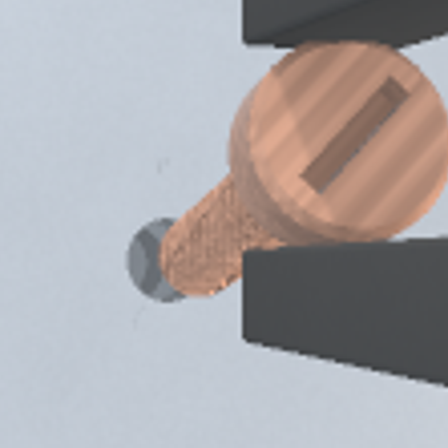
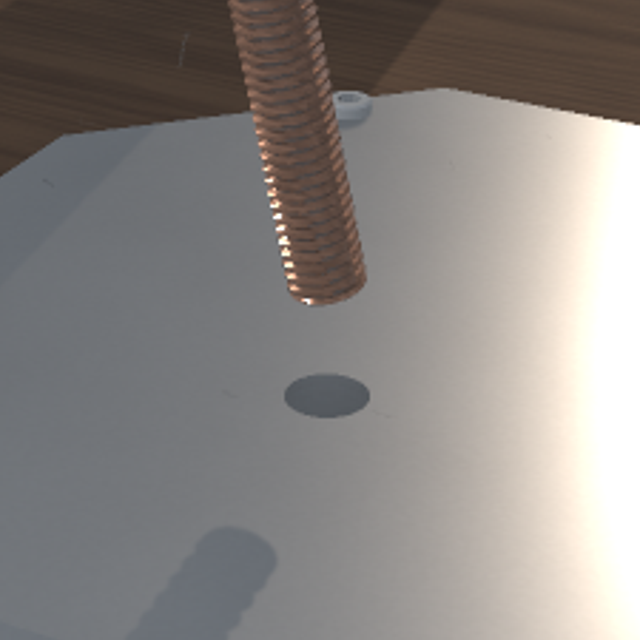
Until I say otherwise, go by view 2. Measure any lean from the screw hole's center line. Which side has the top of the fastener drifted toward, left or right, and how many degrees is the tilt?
Left, 10°
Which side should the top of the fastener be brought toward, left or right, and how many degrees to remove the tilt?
Right, 10°
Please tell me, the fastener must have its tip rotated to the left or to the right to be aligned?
To the left.
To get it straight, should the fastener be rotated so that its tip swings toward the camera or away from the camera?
Toward the camera
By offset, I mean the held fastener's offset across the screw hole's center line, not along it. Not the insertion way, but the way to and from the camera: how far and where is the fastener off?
1.0 mm too close to the camera
